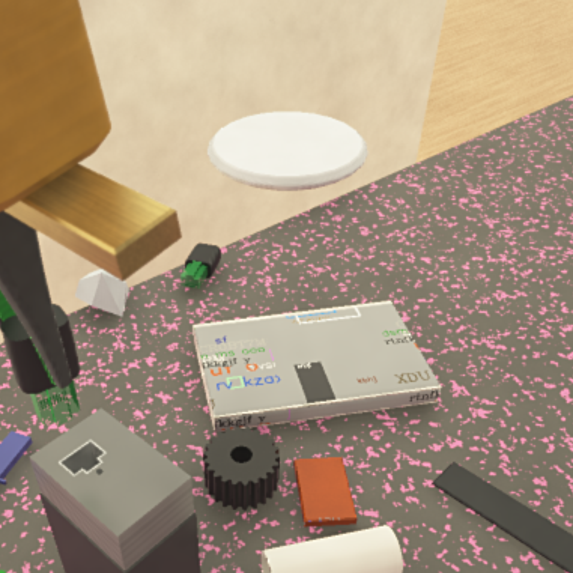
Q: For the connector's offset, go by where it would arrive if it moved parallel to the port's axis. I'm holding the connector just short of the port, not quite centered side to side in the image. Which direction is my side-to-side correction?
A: Rightward.

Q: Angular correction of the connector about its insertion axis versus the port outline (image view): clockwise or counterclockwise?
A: counterclockwise

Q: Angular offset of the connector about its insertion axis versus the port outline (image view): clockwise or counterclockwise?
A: clockwise

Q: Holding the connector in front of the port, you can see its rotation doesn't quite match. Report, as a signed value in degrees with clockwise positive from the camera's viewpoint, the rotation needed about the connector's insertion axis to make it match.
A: -14 degrees
